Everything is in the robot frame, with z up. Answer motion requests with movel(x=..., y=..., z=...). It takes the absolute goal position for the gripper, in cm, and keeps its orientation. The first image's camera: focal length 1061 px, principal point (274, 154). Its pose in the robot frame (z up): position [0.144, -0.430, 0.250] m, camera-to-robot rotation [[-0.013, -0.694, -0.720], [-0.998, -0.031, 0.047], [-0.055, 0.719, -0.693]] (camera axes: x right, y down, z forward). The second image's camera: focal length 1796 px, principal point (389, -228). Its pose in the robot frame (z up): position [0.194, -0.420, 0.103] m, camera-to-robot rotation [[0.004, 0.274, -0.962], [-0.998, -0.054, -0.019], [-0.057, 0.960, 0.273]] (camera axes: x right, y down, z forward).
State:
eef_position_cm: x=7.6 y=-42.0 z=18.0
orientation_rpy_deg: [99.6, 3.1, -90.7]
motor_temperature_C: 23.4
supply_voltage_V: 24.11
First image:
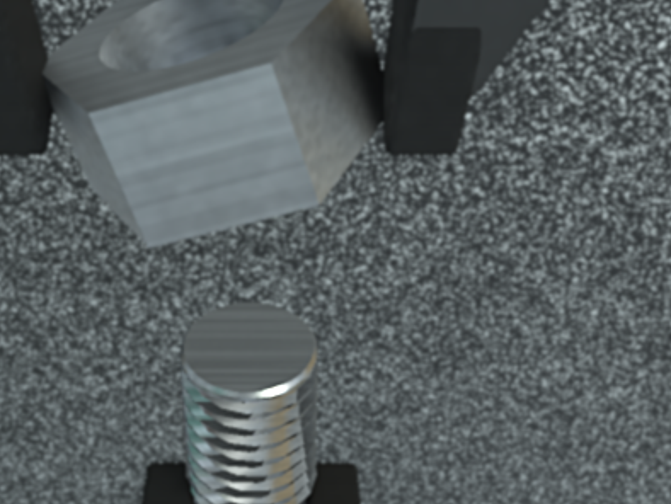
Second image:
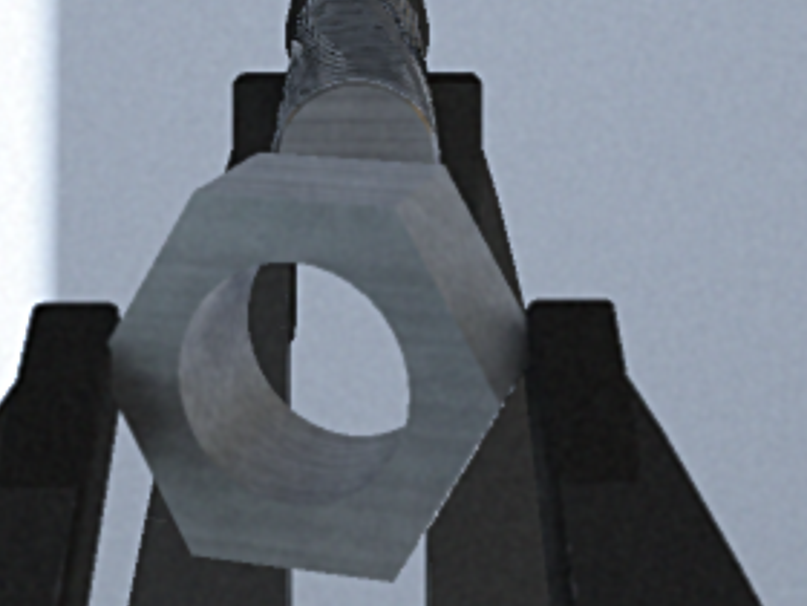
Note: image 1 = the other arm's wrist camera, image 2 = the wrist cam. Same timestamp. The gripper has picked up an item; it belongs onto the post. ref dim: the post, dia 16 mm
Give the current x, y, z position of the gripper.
x=7.6 y=-42.0 z=18.0
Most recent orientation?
[99.6, 3.1, -90.7]
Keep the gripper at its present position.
movel(x=7.6, y=-42.0, z=18.0)
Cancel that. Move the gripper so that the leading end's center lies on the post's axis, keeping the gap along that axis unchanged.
movel(x=7.5, y=-42.0, z=17.5)
